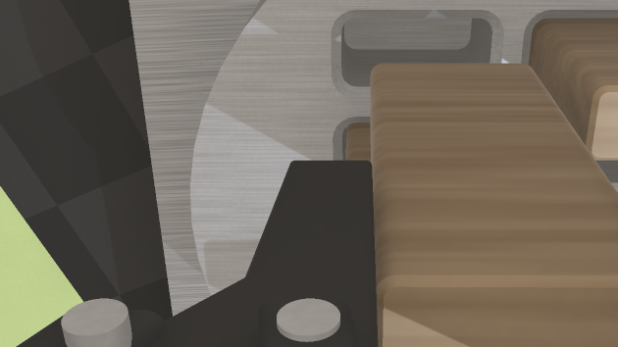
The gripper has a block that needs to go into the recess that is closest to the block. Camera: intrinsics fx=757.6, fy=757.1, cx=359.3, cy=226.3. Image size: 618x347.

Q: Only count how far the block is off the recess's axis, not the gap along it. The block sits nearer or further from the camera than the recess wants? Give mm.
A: Further, 3.2 mm.
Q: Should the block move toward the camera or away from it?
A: toward
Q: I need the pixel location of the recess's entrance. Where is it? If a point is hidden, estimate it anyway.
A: [416, 55]
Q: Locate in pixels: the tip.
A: [450, 95]
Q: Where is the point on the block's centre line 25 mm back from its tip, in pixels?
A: [466, 148]
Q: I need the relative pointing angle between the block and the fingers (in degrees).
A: 1 deg
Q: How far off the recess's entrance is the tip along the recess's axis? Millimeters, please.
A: 20.1 mm
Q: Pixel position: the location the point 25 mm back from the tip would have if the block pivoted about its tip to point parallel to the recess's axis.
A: [468, 148]
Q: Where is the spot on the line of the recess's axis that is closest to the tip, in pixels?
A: [424, 85]
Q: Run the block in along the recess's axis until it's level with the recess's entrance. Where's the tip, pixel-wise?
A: [439, 64]
